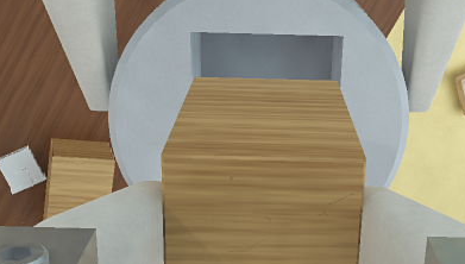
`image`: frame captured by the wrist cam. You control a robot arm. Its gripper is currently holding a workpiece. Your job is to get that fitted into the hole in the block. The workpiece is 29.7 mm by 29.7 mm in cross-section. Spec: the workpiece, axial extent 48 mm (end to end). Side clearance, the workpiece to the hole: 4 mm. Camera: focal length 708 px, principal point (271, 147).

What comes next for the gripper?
It's lined up and straight, so guide it straight in.
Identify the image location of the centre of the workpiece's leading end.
(264, 145)
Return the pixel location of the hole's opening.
(265, 107)
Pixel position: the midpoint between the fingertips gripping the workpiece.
(262, 215)
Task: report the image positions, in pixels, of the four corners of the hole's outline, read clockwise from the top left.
(190, 31), (343, 36), (334, 178), (191, 174)
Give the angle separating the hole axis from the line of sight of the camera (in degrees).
16
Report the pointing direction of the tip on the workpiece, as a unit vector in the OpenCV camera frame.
[0.00, -0.33, 0.94]
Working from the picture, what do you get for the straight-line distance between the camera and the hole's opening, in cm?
18.0 cm
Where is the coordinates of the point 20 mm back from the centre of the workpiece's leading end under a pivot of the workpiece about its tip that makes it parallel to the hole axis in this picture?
(263, 180)
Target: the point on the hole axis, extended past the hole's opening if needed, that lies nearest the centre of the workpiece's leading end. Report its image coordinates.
(264, 145)
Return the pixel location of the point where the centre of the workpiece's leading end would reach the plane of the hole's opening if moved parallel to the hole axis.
(265, 107)
